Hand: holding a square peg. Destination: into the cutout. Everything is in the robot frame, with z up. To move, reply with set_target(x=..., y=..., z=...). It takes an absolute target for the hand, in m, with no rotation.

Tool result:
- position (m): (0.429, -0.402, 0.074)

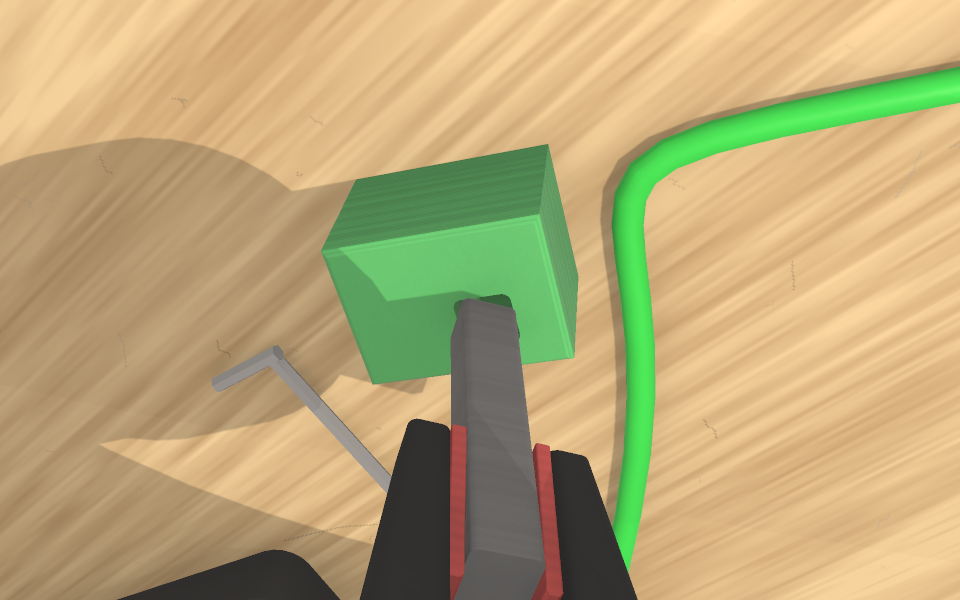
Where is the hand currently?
(0.429, -0.402, 0.074)
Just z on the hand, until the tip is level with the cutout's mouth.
set_target(x=0.429, y=-0.402, z=0.071)
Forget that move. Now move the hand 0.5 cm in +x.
set_target(x=0.434, y=-0.402, z=0.074)
